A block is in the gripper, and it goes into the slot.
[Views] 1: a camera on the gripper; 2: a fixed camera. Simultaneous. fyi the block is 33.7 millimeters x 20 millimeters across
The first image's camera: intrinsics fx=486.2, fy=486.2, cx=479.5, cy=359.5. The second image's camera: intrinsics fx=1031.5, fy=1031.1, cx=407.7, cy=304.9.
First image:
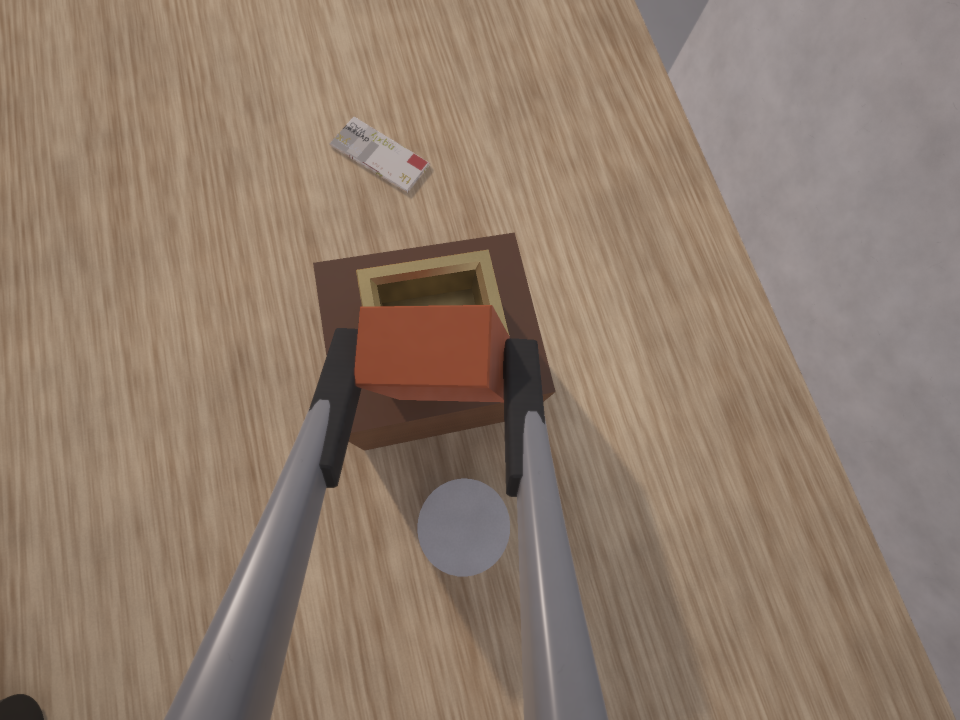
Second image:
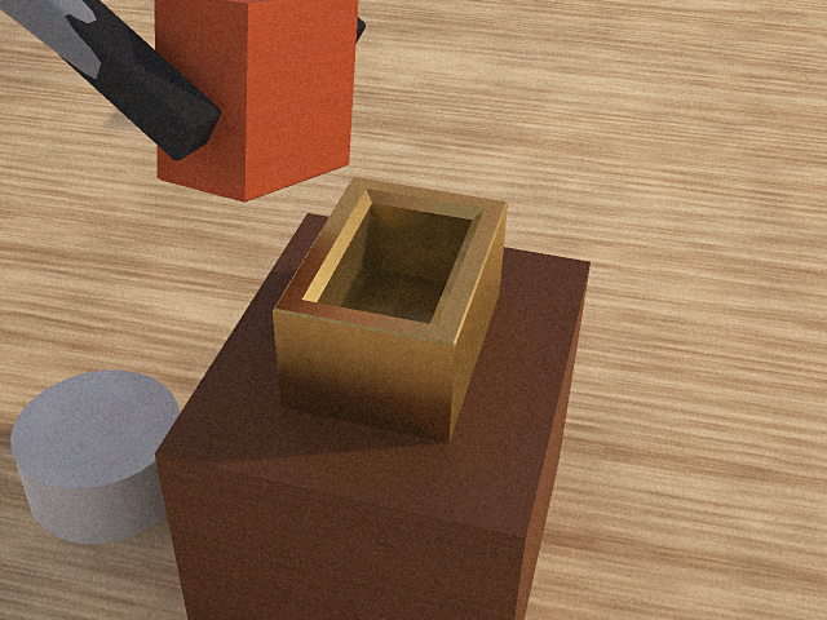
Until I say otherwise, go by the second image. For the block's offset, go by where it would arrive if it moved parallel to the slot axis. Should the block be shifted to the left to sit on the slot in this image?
No
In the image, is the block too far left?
Yes
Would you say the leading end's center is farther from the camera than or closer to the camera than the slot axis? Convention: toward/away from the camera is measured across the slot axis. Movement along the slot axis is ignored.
Farther
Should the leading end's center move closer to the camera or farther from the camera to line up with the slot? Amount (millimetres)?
Closer, 8.0 mm
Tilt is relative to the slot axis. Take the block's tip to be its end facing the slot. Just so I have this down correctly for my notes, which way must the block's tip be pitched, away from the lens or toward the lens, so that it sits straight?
Away
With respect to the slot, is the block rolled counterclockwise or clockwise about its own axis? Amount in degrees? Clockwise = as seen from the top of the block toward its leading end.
Clockwise, 15°
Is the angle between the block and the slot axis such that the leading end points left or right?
Left
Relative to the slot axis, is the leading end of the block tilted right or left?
Left
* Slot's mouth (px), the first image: (432, 303)
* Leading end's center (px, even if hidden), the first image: (454, 368)
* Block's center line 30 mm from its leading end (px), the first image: (425, 348)
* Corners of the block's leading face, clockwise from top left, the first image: (405, 338), (508, 338), (506, 400), (401, 398)
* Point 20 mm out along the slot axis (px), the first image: (432, 278)
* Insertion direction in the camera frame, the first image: [-0.09, 0.26, 0.96]
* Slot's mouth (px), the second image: (398, 251)
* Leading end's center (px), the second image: (257, 172)
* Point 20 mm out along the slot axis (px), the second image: (399, 162)
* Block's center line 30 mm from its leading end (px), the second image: (261, 12)
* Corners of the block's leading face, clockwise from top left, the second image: (161, 180), (268, 148), (345, 166), (244, 202)
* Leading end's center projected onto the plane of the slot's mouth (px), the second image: (262, 232)
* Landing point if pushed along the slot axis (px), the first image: (452, 378)
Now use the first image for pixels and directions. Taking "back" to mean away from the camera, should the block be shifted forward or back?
back
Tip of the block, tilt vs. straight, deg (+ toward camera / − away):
-5°
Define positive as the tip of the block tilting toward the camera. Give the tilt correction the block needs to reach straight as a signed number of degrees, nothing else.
5
